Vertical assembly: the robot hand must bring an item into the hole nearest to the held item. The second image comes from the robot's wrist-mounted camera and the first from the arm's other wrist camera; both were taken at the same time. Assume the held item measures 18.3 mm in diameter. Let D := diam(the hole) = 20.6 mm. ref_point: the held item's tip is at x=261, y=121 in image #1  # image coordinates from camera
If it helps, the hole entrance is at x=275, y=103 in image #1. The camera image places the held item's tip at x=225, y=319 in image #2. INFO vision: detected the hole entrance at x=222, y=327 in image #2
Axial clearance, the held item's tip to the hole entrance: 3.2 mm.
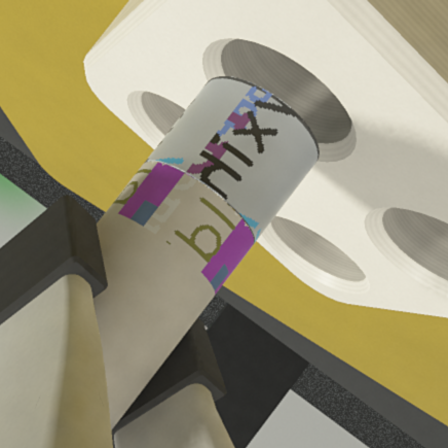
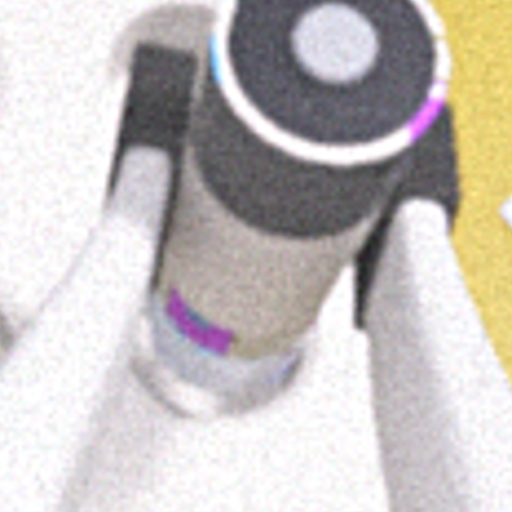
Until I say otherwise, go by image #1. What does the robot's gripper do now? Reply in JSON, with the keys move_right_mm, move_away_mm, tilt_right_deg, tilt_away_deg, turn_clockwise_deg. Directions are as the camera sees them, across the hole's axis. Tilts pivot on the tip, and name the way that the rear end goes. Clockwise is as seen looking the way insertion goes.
{"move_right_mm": 0.0, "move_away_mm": 0.0, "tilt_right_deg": 0, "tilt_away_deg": 0, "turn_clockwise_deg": 0}

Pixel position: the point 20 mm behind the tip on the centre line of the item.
x=172, y=236

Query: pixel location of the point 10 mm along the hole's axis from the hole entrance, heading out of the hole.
x=231, y=160

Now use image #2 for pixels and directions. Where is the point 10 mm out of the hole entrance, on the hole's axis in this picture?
x=233, y=300

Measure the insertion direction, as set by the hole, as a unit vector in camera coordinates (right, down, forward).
[-0.20, 0.39, 0.90]

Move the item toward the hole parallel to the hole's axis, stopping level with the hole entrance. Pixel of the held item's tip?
x=222, y=327

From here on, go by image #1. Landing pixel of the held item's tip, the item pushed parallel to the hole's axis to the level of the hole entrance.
x=275, y=103
